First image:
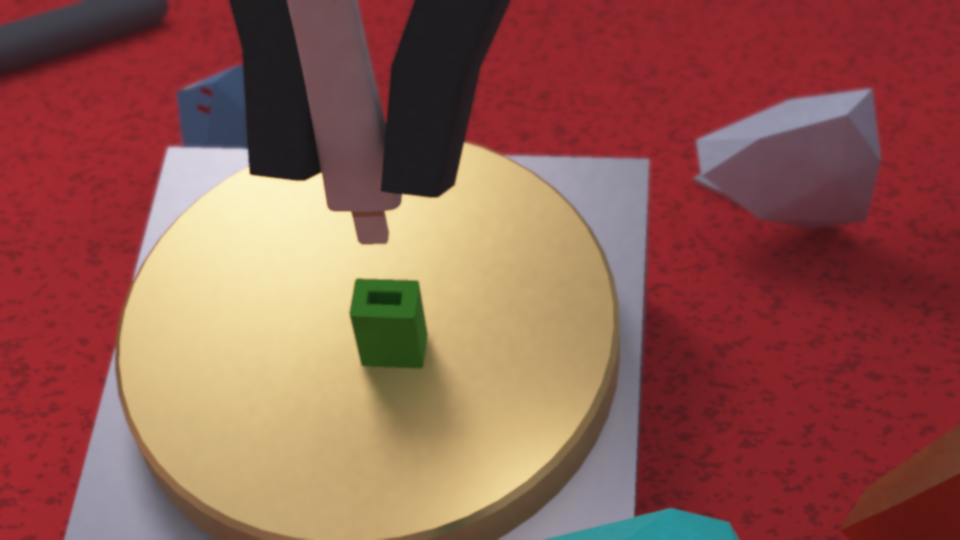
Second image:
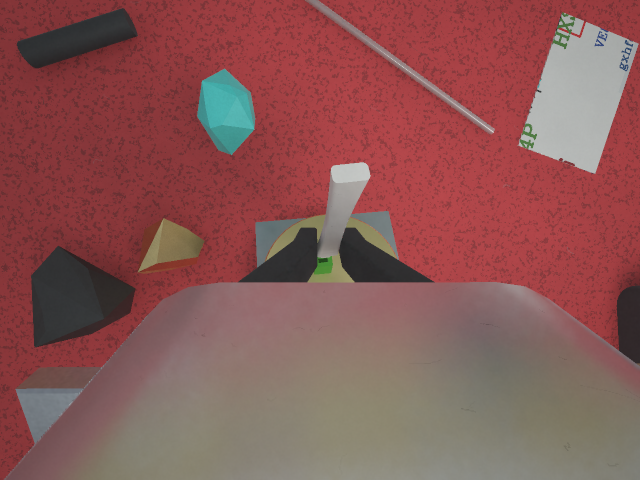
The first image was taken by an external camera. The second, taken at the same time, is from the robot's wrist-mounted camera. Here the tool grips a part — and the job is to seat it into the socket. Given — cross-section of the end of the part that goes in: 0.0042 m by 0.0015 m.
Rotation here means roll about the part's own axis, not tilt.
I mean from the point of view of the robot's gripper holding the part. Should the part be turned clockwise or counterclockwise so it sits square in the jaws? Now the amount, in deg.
9° clockwise
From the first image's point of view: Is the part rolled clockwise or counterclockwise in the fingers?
Counterclockwise
